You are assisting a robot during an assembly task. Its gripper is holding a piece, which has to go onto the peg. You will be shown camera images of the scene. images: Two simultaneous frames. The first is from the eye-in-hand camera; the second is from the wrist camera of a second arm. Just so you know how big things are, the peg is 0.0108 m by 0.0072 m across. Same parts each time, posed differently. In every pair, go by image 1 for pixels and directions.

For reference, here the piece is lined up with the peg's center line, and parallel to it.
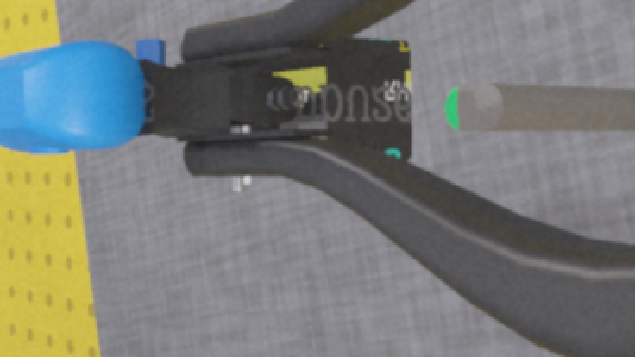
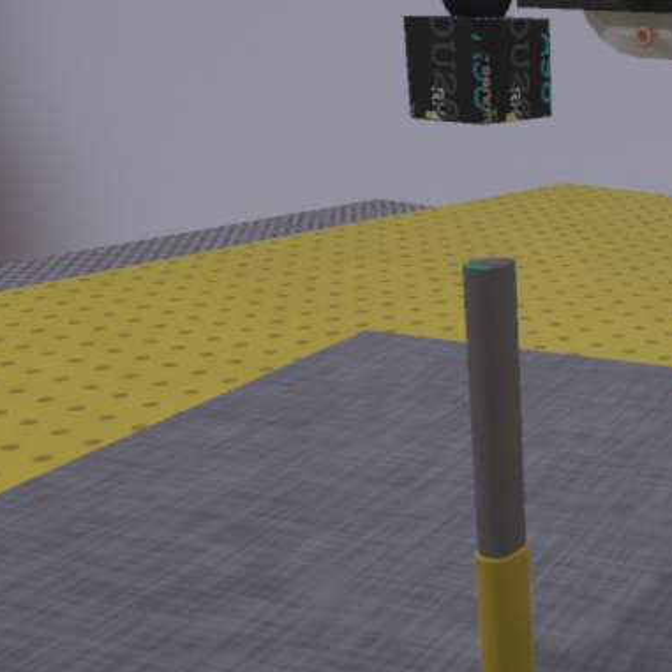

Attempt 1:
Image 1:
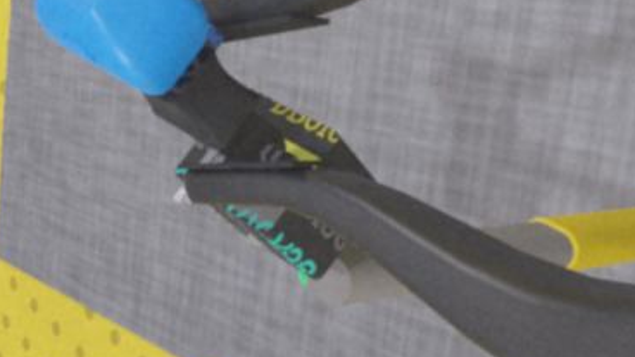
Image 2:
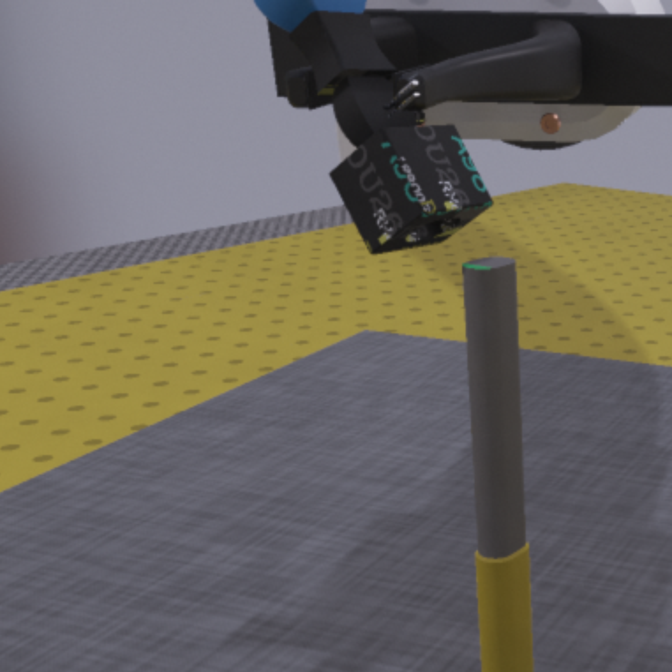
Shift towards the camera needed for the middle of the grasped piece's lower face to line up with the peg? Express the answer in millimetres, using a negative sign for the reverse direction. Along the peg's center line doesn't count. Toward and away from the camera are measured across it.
-2.8

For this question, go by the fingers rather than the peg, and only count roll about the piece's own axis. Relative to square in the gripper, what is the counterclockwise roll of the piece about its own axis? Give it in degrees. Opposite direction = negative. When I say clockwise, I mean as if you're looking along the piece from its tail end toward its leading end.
-27

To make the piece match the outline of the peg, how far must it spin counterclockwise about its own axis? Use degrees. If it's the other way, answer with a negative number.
-1

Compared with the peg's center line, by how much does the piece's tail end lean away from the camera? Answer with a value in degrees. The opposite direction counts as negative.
-21
